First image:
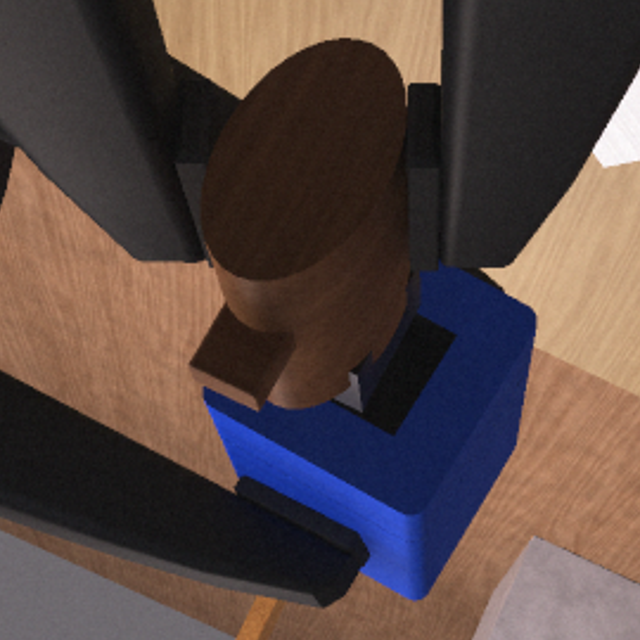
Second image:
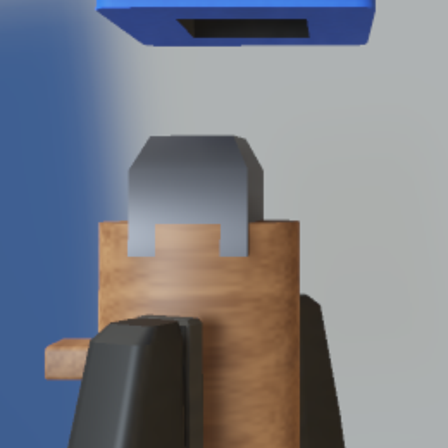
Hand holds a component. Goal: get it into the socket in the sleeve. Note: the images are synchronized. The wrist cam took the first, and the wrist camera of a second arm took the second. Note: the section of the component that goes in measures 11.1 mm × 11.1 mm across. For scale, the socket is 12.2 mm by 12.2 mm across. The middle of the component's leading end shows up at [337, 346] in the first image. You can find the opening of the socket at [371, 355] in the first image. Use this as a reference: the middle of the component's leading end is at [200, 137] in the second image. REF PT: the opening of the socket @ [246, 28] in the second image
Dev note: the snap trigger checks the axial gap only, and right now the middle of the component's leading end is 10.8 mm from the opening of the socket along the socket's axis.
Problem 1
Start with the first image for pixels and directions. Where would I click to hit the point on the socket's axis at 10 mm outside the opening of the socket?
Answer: [366, 311]
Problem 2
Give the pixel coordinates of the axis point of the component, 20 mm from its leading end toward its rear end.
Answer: [318, 237]
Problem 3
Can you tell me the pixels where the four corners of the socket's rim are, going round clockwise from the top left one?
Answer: [350, 276], [457, 335], [393, 436], [284, 376]
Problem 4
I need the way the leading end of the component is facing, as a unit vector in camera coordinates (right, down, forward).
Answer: [-0.03, 0.25, 0.97]
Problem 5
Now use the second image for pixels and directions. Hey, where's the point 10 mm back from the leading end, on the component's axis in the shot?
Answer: [199, 239]
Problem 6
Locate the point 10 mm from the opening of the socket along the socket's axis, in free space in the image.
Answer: [246, 129]
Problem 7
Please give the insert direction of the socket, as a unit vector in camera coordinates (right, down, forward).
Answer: [-0.01, -1.00, 0.06]
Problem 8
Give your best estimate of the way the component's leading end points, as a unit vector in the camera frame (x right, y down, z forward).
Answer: [-0.01, -1.00, 0.06]
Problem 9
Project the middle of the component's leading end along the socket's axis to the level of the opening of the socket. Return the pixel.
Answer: [200, 28]
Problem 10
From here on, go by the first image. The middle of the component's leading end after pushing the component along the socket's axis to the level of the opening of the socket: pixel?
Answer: [344, 391]
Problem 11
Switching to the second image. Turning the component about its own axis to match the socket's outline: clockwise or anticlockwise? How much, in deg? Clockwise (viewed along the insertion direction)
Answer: 4° clockwise
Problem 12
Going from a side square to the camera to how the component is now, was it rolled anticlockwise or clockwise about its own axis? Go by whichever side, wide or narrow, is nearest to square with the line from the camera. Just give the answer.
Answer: anticlockwise
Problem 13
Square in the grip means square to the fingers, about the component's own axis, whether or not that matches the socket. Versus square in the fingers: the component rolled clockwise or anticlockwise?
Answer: clockwise
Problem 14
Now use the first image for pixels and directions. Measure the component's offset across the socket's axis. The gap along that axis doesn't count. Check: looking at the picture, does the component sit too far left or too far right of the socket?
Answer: Too far left
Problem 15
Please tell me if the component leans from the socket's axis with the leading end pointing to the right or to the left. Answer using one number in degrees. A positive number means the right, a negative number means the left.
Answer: 0
